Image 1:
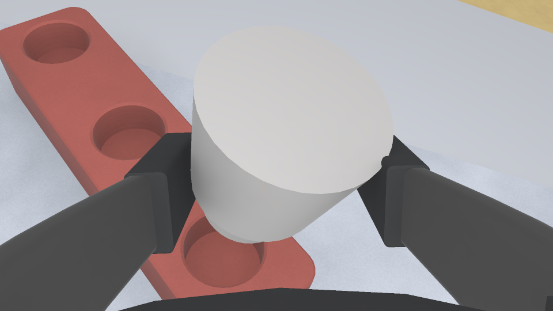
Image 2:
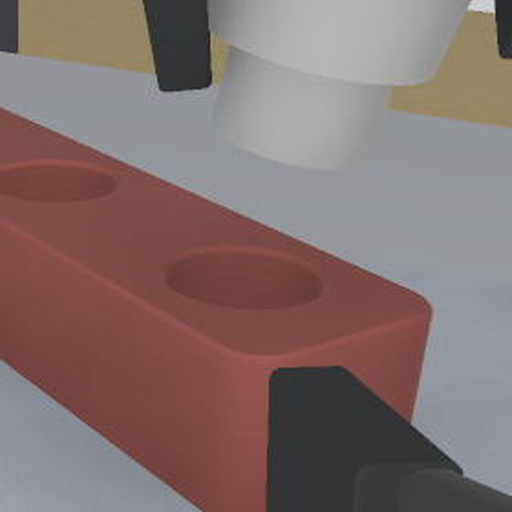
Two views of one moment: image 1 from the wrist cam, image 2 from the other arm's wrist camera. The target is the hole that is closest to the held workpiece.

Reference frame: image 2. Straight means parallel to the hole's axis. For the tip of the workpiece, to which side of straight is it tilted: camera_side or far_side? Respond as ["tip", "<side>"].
["tip", "far_side"]
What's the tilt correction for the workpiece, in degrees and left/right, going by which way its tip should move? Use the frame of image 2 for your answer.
10° right
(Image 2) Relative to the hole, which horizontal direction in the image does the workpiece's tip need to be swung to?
Right
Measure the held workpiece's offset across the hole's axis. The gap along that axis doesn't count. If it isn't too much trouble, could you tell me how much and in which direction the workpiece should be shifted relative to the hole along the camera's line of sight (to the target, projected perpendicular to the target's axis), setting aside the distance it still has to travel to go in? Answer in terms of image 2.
3.7 mm toward the camera
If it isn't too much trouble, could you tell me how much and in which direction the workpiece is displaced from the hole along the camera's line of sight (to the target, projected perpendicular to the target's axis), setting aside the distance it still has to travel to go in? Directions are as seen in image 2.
3.7 mm away from the camera
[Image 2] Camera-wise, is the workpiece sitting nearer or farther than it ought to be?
farther
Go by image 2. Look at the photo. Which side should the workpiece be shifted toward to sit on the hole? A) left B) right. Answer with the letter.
A
